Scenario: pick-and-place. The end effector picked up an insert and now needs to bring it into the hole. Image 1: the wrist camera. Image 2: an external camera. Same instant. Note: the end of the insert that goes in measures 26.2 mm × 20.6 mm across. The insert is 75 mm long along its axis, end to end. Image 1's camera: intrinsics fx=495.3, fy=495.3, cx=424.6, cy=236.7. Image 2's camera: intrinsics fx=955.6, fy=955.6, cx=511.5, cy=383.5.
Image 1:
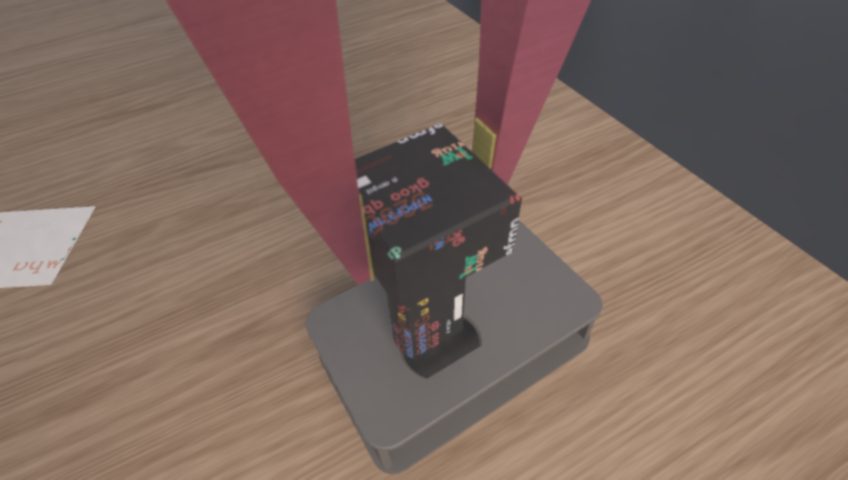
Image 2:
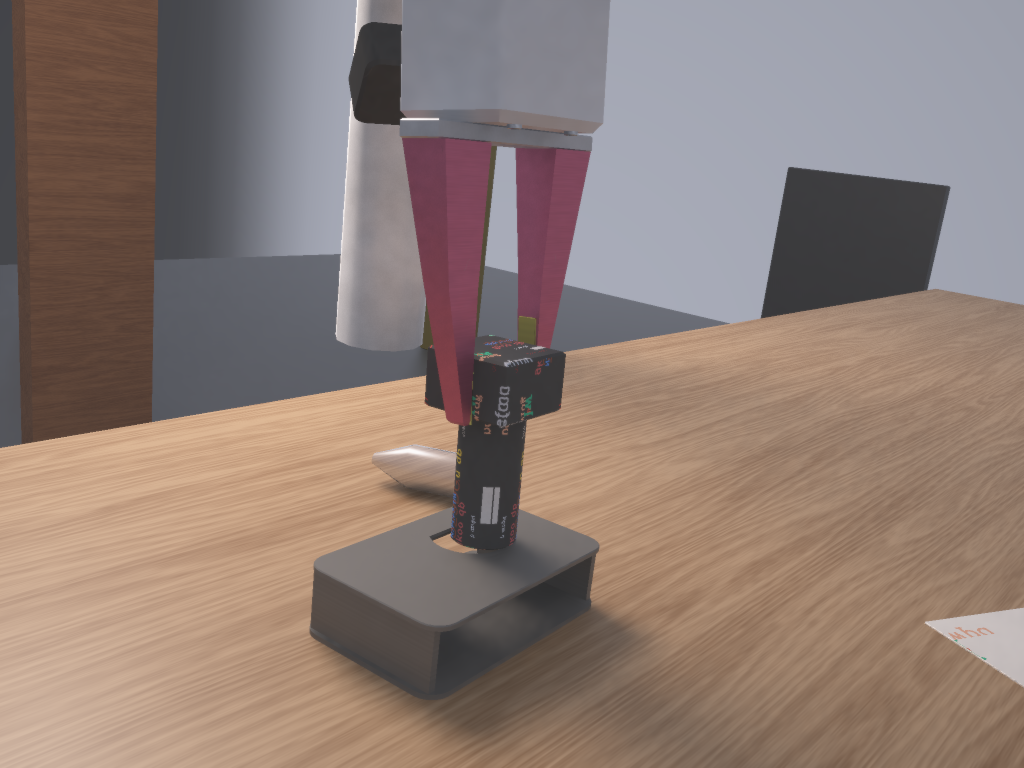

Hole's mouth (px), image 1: [440, 341]
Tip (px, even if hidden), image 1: [427, 329]
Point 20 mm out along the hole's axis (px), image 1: [438, 311]
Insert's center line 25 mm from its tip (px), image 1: [425, 292]
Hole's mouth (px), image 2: [467, 536]
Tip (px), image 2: [482, 536]
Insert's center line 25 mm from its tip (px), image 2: [487, 476]
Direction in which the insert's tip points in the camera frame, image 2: [-0.08, 0.97, 0.24]
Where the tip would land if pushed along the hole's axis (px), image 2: [482, 540]
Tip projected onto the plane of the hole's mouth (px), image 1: [427, 331]
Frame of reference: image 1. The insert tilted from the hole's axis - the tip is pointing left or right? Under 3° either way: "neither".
neither
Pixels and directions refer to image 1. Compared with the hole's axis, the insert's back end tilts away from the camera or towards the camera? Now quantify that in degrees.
1° towards
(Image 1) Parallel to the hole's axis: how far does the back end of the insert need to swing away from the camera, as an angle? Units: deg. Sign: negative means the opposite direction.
1
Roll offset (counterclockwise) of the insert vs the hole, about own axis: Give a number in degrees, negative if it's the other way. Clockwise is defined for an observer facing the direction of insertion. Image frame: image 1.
0
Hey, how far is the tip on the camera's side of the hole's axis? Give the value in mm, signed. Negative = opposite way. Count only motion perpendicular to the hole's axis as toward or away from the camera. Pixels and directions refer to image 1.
-4.4
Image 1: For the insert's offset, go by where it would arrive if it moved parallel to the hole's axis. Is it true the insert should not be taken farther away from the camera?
Yes
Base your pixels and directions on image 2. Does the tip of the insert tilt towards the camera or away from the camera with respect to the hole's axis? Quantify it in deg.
1° towards
